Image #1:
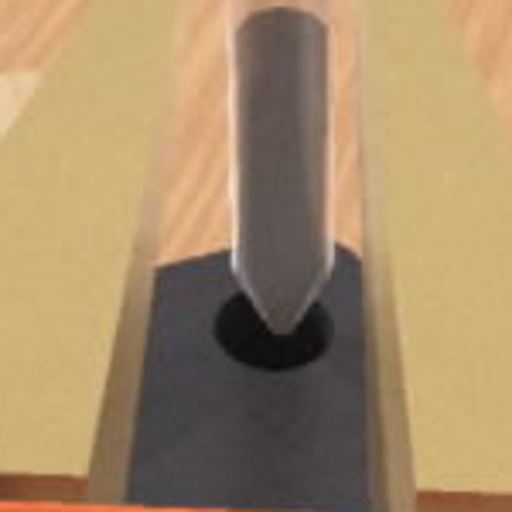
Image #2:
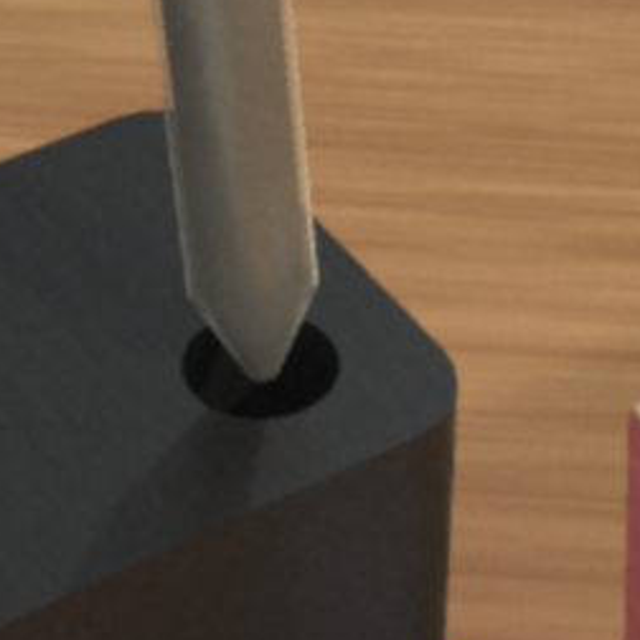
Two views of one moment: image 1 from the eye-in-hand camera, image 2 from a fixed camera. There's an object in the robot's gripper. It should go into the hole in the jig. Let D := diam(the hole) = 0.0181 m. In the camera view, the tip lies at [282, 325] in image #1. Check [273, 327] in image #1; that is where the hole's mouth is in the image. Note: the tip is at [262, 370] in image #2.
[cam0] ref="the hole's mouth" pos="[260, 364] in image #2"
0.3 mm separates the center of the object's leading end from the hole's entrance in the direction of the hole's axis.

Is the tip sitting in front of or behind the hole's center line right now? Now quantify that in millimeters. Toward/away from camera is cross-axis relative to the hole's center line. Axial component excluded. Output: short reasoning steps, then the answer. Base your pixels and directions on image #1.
Image #1: tip at [282, 325], hole at [273, 327]
Image #2: tip at [262, 370], hole at [260, 364]
Let g be the gap along the axis, d the offset away from image #1's camera, and s the offset to the right in image #1
s ≈ 1.3 mm
In image #1 it looks 0.3 mm out along the axis: 0.75 g + 0.67 d = 0.3
In image #2 it looks 0.2 mm across the axis (right is positive): 1.0 d + 0.09 s = 0.2
Solving: g = 0.3 mm, d = 0.1 mm
=> 0.1 mm behind
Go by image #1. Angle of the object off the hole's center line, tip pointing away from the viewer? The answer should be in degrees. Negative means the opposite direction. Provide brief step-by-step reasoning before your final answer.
Tip at [282, 325]
50 mm back along its center line: [282, 52]
If it were straight, that would be at [302, 37]
The difference has a component of 15.2 px toward the viewer
At about 3.91 px/mm, that's 15.2 / 3.91 = 3.9 mm
Its tail end leans asin(3.9 / 50) = 4° that way, so its tip points away from the viewer
=> 4
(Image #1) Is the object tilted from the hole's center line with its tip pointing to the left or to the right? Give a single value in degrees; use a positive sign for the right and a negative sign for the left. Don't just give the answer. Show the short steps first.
Tip at [282, 325]
50 mm back along its center line: [282, 52]
If it were straight, that would be at [302, 37]
The difference has a component of 18.7 px to the left
At about 7.42 px/mm, that's 18.7 / 7.42 = 2.5 mm
Its tail end leans asin(2.5 / 50) = 3° that way, so its tip points to the right
=> 3
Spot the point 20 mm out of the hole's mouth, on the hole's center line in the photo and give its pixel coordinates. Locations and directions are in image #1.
[280, 218]
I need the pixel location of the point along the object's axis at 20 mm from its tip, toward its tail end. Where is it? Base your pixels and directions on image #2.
[247, 233]
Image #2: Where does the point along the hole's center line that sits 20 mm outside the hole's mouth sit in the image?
[260, 232]
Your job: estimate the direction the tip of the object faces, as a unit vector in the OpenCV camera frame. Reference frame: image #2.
[0.03, 0.79, 0.61]
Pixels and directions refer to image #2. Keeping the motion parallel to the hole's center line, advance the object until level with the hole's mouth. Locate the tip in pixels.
[262, 372]
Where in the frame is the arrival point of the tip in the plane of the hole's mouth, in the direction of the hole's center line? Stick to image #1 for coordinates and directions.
[282, 327]
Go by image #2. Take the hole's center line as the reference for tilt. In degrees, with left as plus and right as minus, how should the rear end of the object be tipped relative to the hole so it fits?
-5°
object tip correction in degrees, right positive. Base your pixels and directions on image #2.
-5
